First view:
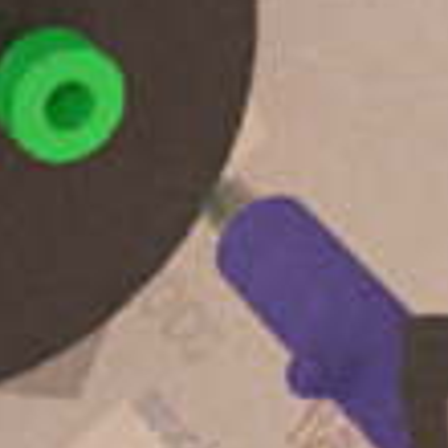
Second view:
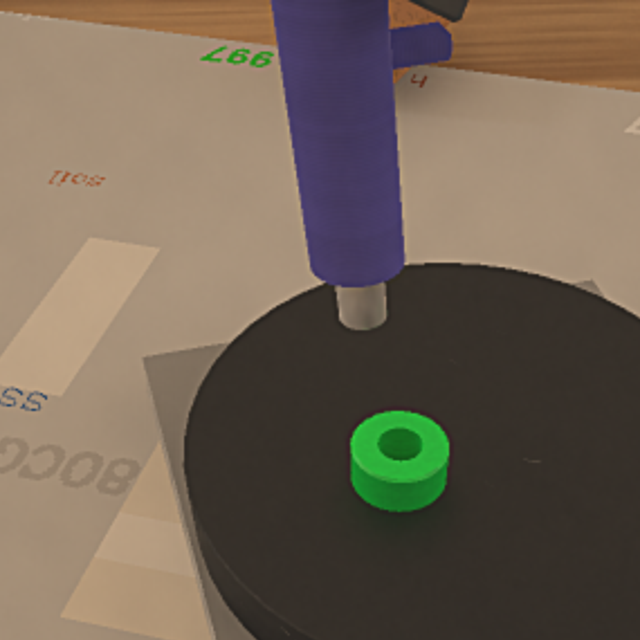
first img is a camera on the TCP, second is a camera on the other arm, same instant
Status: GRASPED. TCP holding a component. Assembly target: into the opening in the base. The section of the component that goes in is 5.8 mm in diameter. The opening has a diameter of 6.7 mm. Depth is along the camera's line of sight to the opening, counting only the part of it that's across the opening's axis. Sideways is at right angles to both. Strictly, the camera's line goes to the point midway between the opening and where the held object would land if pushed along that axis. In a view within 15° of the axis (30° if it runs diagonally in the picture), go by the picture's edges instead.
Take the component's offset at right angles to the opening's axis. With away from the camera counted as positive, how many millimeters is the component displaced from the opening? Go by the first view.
5.0 mm
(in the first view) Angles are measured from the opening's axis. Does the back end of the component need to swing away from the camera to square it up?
No
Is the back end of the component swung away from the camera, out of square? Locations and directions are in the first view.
Yes
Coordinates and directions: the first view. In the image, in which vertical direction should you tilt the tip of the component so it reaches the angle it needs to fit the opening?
Down
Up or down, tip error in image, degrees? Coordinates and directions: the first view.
Up 4°
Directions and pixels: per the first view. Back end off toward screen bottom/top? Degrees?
Toward screen bottom, 4°
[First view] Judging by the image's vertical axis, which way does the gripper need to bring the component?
Down
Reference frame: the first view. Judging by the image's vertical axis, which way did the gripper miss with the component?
Up
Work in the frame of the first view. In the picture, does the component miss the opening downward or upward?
It misses upward in the picture.
